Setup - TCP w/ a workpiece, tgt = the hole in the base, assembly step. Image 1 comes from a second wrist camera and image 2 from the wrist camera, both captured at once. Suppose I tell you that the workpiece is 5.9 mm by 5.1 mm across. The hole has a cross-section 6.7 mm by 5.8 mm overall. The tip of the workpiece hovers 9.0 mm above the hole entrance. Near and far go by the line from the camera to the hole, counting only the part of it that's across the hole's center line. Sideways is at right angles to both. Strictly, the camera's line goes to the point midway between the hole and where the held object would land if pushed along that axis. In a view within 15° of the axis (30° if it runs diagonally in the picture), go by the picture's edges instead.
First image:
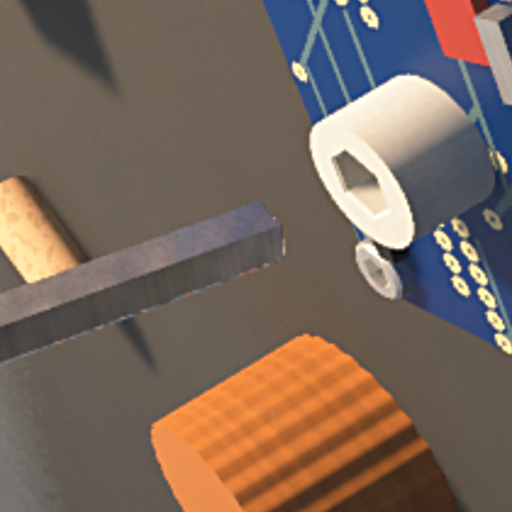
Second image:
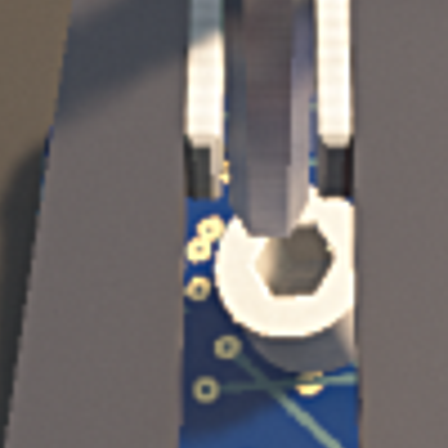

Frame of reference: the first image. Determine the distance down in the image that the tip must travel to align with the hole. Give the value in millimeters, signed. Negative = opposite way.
0.6
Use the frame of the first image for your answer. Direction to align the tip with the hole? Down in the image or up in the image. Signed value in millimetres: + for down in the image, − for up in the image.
0.6
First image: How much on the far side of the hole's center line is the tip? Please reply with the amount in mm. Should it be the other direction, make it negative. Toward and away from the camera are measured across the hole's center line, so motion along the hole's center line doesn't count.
0.4
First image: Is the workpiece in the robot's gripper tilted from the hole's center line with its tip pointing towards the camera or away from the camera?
away
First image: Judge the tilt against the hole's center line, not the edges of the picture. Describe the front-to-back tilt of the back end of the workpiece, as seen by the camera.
Leaning toward the camera
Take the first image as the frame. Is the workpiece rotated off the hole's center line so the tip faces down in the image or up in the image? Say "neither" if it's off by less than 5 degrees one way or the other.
down
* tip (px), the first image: (266, 232)
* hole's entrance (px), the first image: (359, 184)
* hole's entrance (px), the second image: (292, 260)
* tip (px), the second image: (268, 206)
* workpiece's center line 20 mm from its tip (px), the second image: (268, 109)
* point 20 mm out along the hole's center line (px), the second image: (228, 152)
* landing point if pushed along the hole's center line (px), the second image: (296, 252)
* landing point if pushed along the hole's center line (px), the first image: (354, 180)
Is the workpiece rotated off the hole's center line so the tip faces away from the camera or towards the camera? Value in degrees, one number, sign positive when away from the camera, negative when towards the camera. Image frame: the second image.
11
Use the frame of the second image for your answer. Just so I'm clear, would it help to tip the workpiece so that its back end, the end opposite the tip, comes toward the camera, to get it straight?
No
